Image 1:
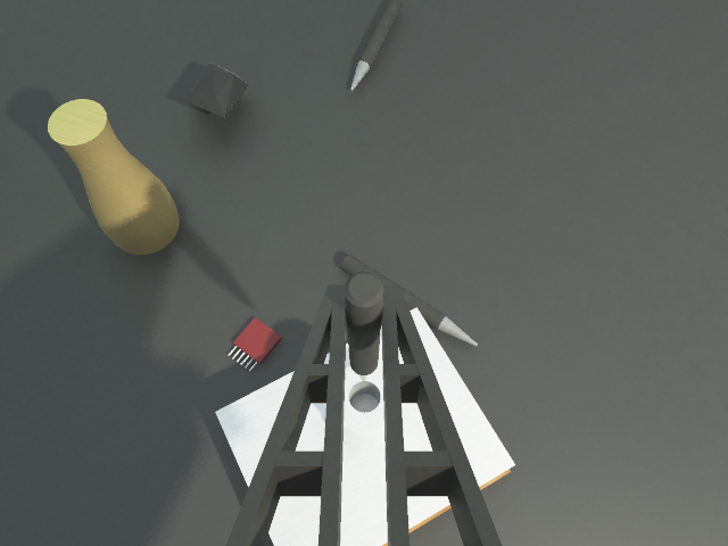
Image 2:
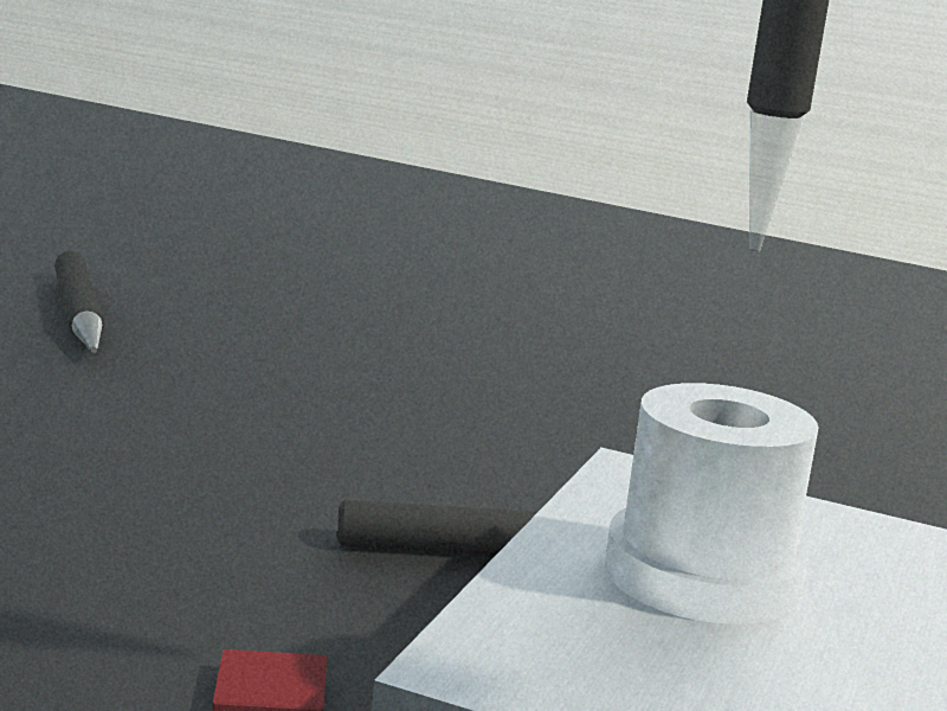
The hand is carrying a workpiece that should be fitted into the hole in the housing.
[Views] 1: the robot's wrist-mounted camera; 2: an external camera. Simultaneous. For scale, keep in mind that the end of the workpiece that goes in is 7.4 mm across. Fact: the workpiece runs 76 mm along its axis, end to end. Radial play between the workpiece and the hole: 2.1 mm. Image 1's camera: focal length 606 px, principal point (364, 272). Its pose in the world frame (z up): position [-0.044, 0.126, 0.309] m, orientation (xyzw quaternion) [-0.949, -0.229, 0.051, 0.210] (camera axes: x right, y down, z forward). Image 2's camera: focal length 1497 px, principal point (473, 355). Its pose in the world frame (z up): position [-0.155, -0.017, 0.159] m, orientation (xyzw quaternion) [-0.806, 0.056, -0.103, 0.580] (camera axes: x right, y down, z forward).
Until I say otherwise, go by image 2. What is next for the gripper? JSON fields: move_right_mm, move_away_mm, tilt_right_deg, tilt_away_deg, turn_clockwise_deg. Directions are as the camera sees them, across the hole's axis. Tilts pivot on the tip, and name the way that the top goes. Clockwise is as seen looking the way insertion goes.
{"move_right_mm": 0.2, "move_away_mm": 0.2, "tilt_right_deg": 0, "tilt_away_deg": 0, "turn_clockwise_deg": 0}
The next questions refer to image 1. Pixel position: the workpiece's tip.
(363, 379)
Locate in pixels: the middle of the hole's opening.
(364, 396)
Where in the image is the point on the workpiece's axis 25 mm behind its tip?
(363, 356)
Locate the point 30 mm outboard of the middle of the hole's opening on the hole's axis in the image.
(364, 374)
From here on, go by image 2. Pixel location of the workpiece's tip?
(754, 250)
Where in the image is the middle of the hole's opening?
(729, 413)
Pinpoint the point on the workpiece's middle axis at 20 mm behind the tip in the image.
(778, 107)
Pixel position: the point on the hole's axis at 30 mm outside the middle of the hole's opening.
(762, 210)
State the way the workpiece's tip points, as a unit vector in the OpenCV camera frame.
[-0.10, 0.95, 0.31]
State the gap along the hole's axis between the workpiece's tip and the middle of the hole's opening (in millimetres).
24.4
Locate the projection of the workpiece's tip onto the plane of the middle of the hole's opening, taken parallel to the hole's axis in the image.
(727, 413)
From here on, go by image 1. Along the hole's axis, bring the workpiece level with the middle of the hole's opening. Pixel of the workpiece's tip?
(363, 396)
